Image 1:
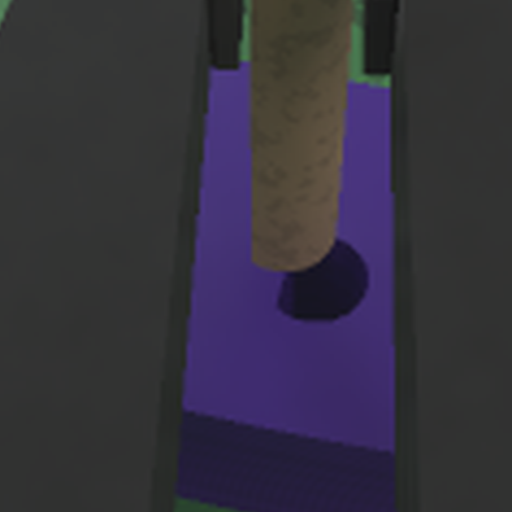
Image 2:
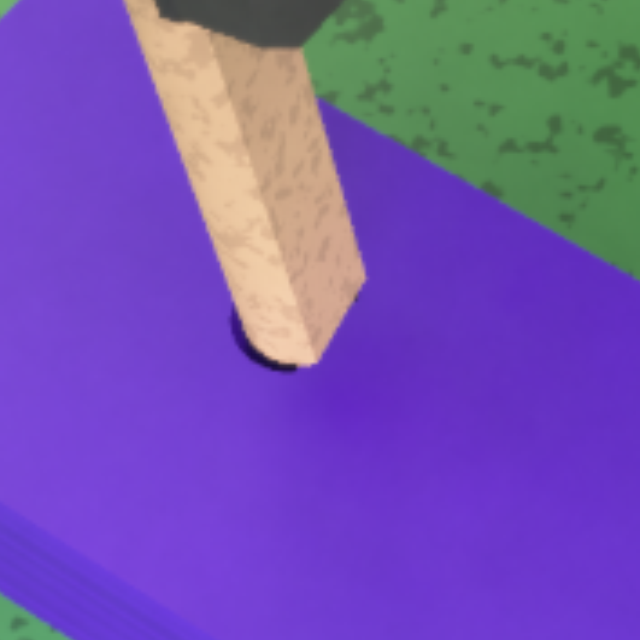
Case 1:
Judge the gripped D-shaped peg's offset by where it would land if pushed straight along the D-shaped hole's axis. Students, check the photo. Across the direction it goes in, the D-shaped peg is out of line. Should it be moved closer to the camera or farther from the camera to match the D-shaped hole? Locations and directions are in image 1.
Closer

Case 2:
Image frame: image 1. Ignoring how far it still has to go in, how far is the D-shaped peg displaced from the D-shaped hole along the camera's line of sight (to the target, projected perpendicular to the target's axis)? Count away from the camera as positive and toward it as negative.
+1.6 mm

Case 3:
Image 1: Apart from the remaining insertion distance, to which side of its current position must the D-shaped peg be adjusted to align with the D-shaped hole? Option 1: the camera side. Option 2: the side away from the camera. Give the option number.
1

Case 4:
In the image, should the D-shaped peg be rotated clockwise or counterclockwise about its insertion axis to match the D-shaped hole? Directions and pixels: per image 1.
clockwise

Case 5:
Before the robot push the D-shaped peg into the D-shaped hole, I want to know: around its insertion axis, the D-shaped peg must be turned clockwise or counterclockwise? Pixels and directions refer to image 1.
Clockwise

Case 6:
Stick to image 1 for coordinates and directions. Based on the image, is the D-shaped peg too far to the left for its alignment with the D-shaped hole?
Yes

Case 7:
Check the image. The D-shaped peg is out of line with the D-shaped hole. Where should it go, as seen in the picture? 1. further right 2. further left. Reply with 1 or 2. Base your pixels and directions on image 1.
1

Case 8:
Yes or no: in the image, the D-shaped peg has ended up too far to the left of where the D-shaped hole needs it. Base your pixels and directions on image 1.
Yes
